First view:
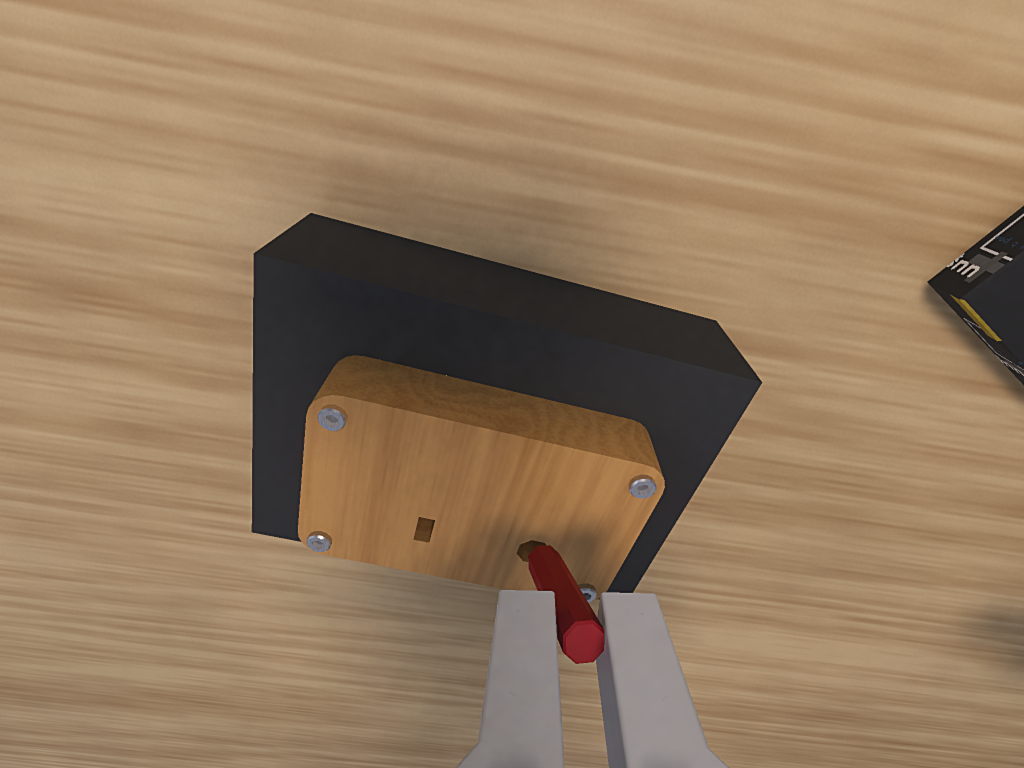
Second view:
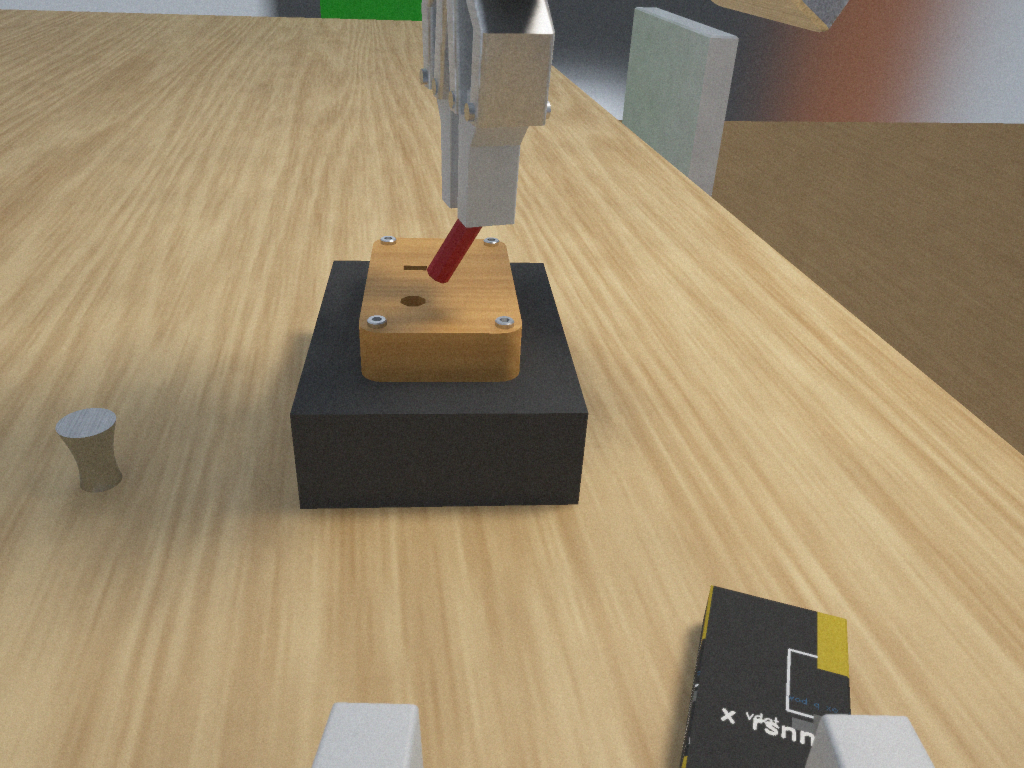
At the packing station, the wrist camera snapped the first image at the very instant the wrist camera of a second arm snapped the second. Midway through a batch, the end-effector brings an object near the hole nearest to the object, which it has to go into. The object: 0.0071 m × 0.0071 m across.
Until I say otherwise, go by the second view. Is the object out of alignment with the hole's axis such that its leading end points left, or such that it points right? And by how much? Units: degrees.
29° left

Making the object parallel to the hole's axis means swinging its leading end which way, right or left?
right

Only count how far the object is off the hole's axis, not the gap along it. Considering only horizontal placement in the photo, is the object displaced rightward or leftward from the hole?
It's displaced rightward.

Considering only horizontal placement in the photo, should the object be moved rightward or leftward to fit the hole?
It should be moved leftward.

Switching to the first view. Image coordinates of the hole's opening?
(533, 552)

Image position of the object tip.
(543, 560)

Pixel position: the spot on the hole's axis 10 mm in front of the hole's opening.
(534, 587)

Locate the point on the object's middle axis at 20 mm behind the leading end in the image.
(564, 602)

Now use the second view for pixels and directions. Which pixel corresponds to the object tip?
(436, 276)

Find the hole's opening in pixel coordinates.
(413, 301)

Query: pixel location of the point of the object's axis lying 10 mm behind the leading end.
(452, 251)

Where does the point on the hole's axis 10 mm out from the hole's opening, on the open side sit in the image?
(412, 271)

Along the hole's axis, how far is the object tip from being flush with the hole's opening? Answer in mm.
8.4 mm

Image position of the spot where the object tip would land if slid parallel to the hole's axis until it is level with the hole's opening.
(436, 301)

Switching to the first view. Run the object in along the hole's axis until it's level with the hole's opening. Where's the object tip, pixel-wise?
(542, 531)

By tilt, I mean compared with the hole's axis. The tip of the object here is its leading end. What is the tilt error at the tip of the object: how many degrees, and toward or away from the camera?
28° away from the camera

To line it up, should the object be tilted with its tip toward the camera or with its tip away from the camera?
Tilt it 28° with its tip toward the camera.

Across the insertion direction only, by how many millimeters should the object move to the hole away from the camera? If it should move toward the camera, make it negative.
+7.1 mm

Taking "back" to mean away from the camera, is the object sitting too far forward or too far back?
too far forward
